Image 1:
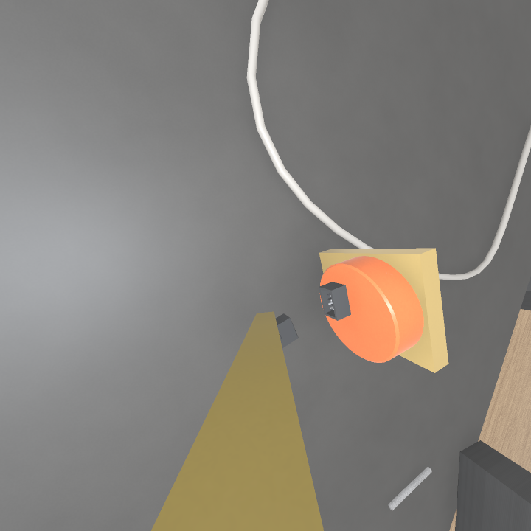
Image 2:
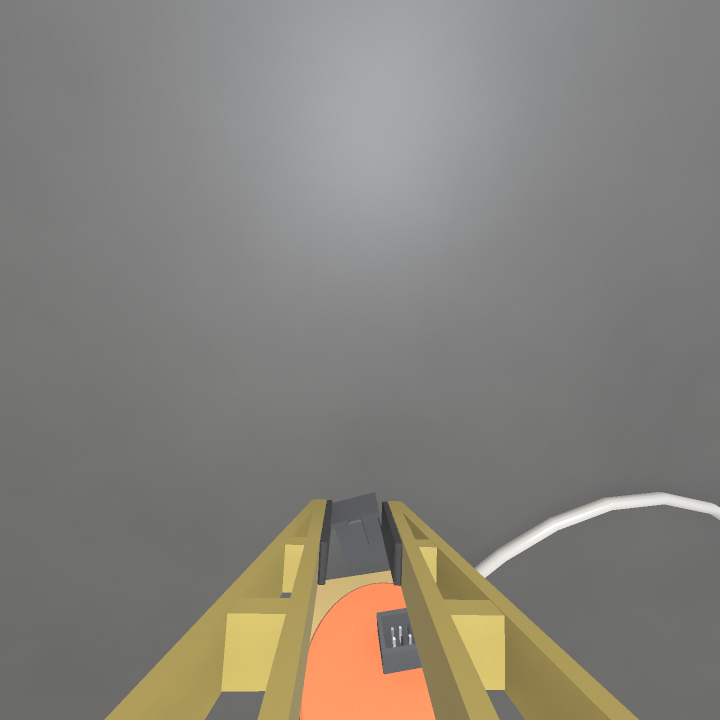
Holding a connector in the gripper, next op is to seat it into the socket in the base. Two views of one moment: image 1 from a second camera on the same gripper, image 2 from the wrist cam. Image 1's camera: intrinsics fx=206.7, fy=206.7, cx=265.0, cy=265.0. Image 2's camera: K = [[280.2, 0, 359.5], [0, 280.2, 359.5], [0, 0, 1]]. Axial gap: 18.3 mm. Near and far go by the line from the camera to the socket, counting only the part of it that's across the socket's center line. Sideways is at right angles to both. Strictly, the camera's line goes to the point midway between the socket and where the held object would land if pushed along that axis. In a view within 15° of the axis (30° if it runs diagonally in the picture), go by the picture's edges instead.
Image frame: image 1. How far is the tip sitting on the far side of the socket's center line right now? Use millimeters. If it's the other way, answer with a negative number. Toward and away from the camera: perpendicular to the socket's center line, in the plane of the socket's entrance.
14.1
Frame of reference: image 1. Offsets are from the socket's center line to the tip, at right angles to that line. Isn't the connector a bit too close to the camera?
No
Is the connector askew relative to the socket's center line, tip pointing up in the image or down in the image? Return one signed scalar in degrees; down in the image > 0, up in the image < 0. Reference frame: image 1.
-8
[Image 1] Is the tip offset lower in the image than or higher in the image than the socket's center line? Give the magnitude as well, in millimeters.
Lower, 3.2 mm
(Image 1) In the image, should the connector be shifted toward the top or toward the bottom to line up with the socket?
Toward the top
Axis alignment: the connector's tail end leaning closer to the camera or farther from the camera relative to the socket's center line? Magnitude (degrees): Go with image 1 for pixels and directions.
Farther, 4°
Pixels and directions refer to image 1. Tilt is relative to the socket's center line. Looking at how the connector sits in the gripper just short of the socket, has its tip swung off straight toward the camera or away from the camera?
Its tip has swung 4° toward the camera.
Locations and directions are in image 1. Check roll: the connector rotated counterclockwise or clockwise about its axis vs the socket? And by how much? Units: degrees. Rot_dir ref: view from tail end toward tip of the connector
Clockwise, 1°
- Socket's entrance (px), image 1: [327, 303]
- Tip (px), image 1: [291, 325]
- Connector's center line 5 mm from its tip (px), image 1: [283, 330]
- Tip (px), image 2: [367, 554]
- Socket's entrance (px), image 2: [405, 628]
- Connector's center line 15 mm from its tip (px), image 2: [357, 519]
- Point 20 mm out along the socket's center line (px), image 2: [403, 581]
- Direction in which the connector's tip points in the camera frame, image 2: [0.23, 0.93, 0.29]
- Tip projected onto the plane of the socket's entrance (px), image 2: [370, 594]
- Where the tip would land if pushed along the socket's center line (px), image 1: [318, 313]
